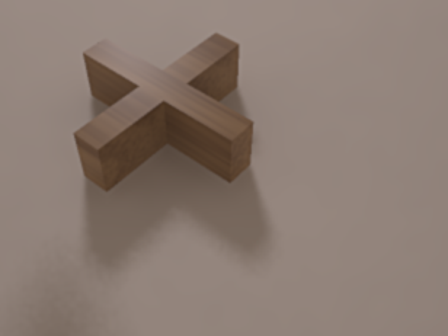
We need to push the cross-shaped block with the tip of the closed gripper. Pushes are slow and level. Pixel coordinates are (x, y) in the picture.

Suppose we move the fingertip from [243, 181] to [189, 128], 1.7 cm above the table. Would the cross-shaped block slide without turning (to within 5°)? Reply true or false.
false
